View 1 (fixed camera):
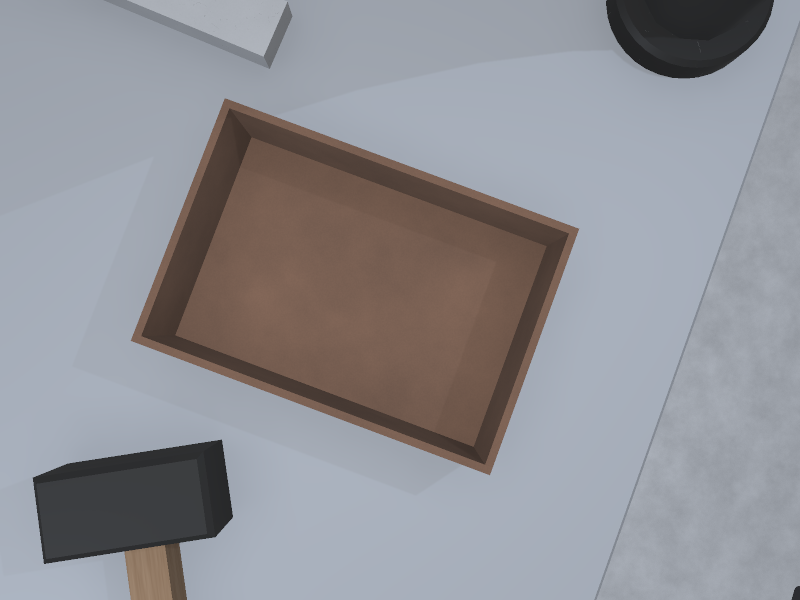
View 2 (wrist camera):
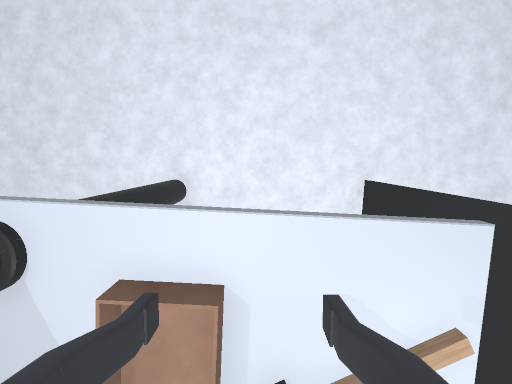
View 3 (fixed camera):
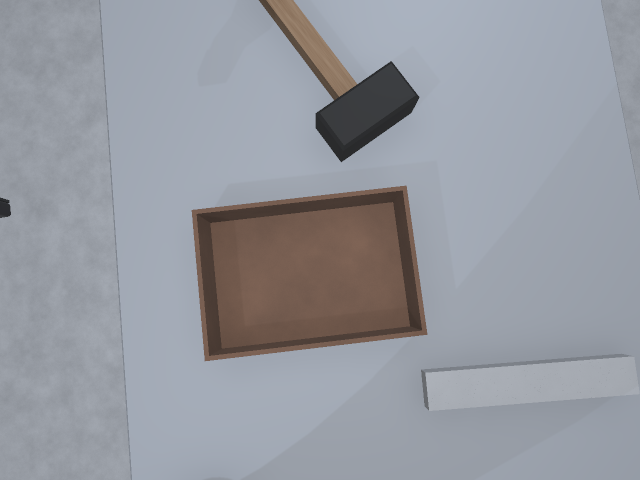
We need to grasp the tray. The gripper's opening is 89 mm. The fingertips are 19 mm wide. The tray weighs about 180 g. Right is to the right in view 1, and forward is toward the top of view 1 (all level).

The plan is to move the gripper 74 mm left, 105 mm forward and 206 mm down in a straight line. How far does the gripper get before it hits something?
About 177 mm
